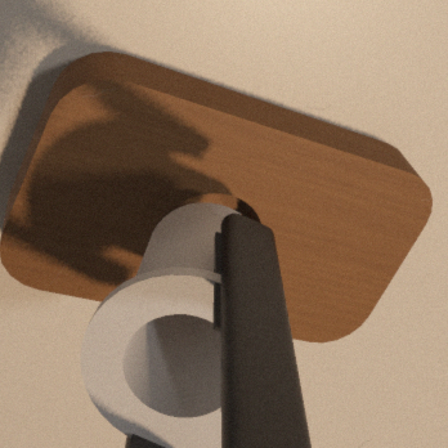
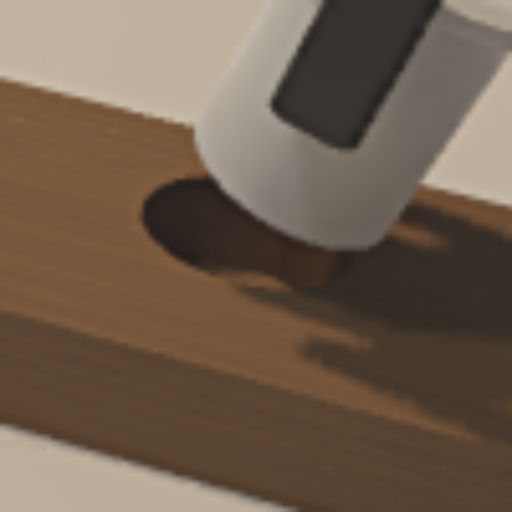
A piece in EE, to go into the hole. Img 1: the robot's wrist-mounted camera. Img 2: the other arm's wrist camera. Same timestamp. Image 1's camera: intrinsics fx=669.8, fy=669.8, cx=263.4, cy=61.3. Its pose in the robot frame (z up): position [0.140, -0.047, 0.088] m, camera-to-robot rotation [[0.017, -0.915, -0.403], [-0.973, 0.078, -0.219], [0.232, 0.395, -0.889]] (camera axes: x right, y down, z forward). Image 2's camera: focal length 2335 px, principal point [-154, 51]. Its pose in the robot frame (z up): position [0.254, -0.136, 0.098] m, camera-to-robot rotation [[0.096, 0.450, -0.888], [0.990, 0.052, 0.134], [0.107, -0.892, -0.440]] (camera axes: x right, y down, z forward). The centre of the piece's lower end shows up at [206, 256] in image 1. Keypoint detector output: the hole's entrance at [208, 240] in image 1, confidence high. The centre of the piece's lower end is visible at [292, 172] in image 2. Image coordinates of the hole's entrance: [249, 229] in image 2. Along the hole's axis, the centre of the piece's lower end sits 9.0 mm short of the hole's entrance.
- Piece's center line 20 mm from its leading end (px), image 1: [192, 322]
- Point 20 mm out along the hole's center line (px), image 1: [226, 313]
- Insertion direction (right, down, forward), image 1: [-0.23, -0.40, 0.89]
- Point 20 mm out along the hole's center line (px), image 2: [286, 55]
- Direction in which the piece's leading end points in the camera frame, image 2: [-0.37, 0.76, 0.54]
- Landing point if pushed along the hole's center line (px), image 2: [275, 250]
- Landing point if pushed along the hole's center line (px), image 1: [198, 226]

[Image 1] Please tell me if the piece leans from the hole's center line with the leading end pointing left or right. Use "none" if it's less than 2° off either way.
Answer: Right

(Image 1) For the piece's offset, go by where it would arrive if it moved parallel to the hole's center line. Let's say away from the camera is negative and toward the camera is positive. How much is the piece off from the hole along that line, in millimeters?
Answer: +4.1 mm

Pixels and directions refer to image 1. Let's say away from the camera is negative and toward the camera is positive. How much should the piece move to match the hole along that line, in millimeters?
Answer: -4.1 mm

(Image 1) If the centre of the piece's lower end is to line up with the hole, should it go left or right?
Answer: Right

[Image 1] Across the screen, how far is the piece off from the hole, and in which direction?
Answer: 1.1 mm to the left

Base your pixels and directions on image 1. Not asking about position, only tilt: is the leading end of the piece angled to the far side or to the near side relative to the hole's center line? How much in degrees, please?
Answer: 13° to the far side

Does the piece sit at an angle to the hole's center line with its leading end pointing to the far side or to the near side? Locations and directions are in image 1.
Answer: Far side

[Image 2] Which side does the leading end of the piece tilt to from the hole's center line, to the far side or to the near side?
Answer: Far side

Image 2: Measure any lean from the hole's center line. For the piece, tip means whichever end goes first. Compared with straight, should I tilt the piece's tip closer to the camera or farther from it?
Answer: Closer to the camera.

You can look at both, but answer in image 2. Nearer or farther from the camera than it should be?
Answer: nearer

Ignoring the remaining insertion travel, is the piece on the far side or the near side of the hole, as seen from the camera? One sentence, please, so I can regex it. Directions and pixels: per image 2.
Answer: It is on the near side.

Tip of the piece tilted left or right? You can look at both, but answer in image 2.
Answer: Left

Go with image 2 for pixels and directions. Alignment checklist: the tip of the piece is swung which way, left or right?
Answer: left
